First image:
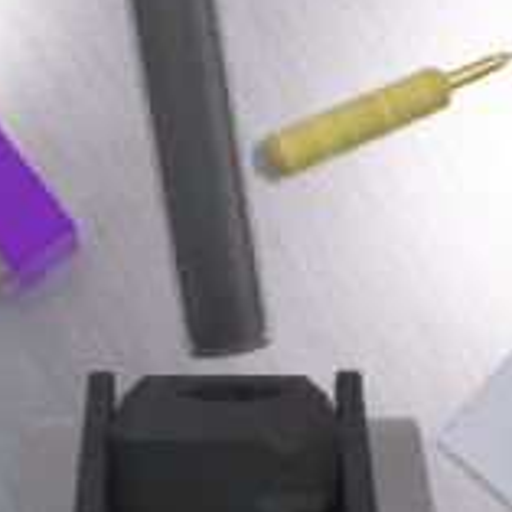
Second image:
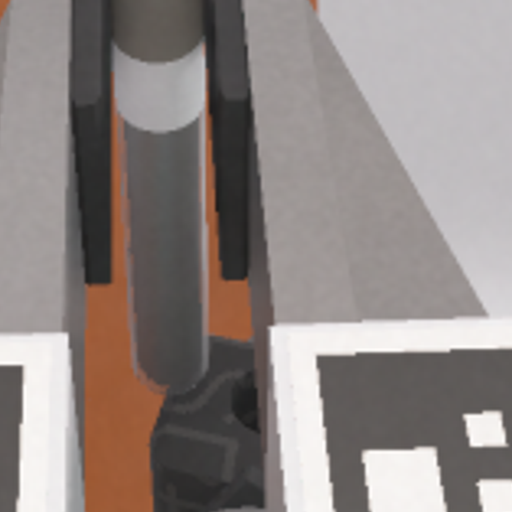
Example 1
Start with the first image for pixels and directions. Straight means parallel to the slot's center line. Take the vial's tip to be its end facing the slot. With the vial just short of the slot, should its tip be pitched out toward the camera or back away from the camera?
Out toward the camera
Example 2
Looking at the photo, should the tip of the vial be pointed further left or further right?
It should be pointed further left.
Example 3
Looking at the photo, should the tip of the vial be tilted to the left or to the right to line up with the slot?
To the left.
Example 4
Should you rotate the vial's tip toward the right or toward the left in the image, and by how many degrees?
Toward the left, 8.8°
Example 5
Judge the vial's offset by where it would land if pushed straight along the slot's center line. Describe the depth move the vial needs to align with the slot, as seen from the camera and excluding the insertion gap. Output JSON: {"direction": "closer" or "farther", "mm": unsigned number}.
{"direction": "closer", "mm": 11.4}
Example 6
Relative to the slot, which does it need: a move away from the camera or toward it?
toward
